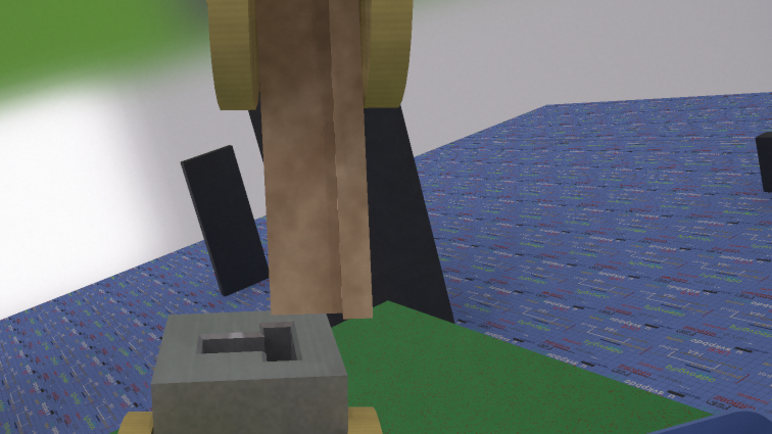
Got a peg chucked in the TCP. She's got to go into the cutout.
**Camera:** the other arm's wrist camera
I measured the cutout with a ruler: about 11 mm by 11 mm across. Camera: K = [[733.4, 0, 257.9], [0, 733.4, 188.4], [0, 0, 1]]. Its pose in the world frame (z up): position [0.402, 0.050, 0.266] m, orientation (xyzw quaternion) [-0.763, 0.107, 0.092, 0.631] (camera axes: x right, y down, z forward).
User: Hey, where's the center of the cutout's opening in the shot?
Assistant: (247, 341)
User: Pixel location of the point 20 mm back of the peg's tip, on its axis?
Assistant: (312, 124)
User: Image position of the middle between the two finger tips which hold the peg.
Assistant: (308, 104)
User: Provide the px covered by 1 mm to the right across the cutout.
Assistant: 8.4
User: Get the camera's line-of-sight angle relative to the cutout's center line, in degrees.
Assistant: 68°
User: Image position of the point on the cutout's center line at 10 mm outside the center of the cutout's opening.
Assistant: (244, 260)
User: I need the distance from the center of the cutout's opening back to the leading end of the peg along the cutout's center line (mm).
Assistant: 6.1 mm
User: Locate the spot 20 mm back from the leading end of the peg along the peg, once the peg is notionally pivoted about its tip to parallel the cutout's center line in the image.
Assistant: (317, 125)
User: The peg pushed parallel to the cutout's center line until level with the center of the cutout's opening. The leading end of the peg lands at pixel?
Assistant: (321, 362)
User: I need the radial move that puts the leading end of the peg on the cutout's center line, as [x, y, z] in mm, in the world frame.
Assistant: [-7.7, 6.9, 1.9]
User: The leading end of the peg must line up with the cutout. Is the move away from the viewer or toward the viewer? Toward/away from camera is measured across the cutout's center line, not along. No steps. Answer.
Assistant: Away
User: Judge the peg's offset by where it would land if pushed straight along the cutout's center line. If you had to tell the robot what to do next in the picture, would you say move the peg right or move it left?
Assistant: I'd say move it left.
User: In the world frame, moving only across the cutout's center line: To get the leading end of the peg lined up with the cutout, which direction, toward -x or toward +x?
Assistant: -x
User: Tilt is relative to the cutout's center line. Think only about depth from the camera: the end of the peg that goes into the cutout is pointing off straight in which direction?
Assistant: Toward the camera
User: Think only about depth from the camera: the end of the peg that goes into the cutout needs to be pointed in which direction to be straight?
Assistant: Away from the camera
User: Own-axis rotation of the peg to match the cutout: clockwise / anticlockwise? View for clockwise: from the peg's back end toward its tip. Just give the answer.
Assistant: Anticlockwise
